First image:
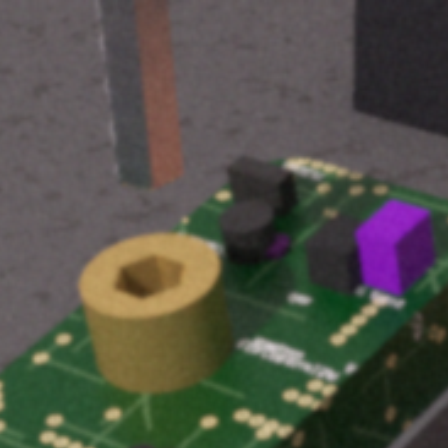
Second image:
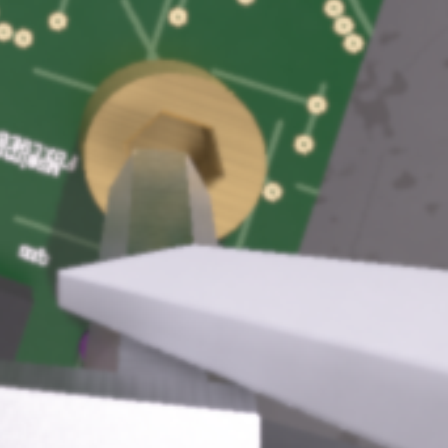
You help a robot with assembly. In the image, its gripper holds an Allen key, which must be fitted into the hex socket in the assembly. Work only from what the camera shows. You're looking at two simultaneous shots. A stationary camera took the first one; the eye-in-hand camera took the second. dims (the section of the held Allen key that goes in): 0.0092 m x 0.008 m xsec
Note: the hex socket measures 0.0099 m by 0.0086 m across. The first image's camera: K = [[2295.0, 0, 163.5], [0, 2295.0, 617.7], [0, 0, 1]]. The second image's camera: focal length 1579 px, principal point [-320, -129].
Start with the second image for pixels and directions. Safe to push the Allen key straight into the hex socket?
Not yet. Tilt the Allen key's back end 5° right, pivoting on its tip. Twist it 16° clockwise, as seen from its back end. Move the Allen key 2.9 mm right. Then slide it straight in.
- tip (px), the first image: [149, 173]
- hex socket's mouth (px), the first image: [149, 274]
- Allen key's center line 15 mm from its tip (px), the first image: [138, 65]
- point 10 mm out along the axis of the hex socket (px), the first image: [135, 209]
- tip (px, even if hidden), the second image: [159, 190]
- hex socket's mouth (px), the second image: [174, 160]
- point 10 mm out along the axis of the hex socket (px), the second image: [184, 178]
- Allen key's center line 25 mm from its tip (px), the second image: [159, 255]
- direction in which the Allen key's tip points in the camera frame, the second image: [0.29, -0.01, 0.96]
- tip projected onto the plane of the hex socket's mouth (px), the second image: [145, 161]
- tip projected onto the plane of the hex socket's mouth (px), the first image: [170, 275]
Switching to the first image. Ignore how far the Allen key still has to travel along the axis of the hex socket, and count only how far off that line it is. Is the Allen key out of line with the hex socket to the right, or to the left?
right
